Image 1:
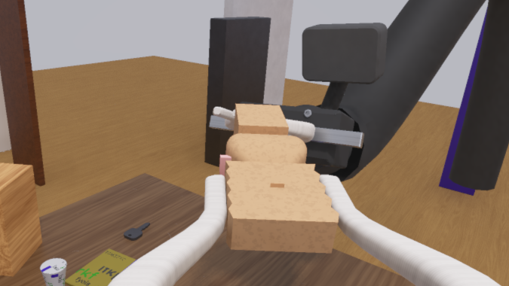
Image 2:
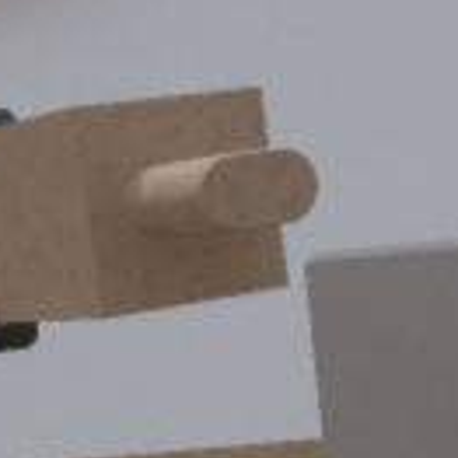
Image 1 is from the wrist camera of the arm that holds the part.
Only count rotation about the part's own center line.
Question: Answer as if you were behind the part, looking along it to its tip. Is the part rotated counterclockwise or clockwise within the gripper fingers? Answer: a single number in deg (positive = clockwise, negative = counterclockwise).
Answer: +2
